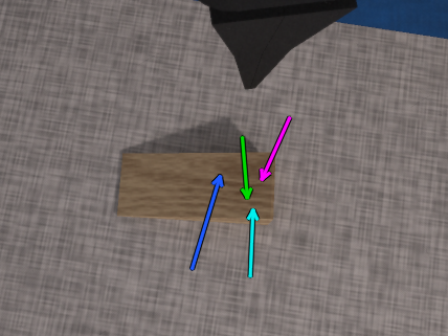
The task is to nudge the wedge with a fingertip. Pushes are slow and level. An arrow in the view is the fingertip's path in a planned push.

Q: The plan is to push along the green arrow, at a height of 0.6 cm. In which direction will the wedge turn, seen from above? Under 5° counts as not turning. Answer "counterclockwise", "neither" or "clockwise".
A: clockwise
